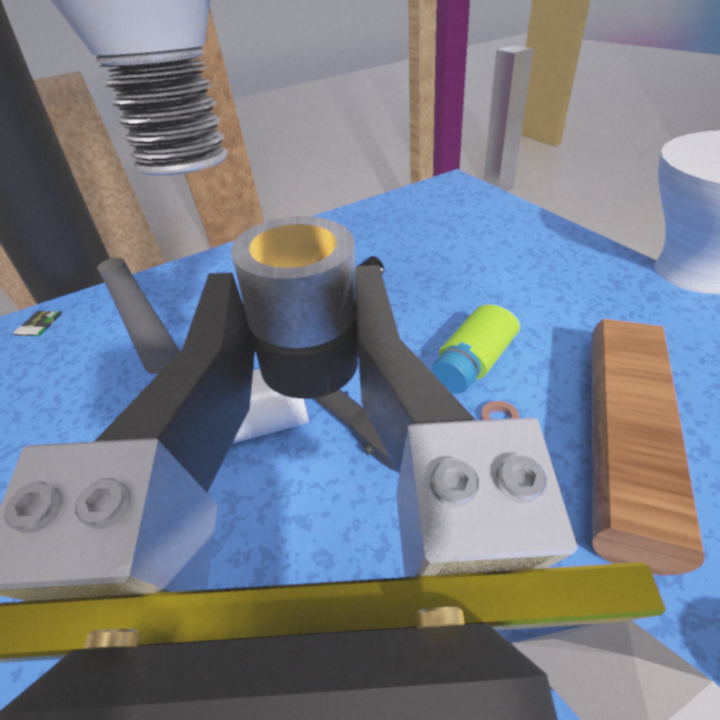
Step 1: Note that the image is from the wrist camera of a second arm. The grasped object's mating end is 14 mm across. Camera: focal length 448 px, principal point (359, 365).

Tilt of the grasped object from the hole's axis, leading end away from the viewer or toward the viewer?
Toward
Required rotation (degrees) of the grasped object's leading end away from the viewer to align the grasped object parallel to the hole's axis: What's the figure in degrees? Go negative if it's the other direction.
6
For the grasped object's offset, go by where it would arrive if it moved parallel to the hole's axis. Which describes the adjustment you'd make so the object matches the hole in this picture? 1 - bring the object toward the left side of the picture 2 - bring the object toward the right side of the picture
2
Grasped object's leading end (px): (182, 162)
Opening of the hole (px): (293, 244)
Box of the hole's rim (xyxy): [249, 223, 336, 267]
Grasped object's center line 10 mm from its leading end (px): (160, 85)
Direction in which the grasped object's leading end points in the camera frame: [0.06, 0.78, 0.62]
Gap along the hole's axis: 15 mm
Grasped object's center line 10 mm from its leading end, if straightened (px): (160, 86)
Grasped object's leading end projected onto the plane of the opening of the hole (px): (208, 253)
